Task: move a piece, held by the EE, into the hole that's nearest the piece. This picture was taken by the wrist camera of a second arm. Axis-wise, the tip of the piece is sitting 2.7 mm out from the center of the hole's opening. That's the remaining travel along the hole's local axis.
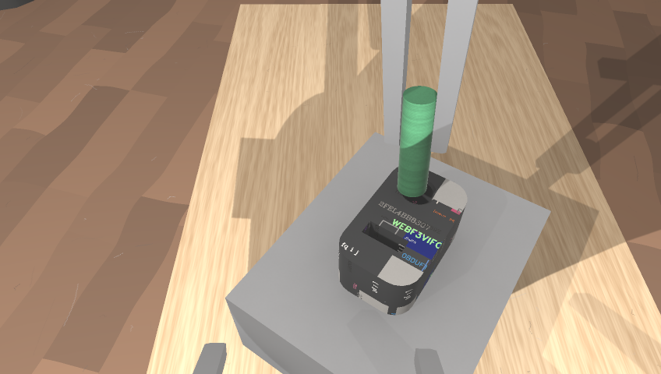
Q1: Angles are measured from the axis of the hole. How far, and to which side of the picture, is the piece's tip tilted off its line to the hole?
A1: 4° to the right

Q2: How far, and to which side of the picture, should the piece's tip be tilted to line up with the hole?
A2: 4° to the left

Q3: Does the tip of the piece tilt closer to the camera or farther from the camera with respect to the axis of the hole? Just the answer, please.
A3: Closer

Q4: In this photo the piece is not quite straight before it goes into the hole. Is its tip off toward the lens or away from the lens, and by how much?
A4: Toward the lens, 6°
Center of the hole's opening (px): (418, 190)
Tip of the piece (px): (411, 186)
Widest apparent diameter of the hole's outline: 31 px
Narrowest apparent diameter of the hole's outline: 23 px
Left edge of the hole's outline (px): (403, 187)
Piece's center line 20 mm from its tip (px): (415, 153)
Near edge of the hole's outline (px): (416, 202)
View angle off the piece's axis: 47°
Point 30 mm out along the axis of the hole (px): (428, 144)
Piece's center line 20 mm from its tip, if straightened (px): (417, 156)
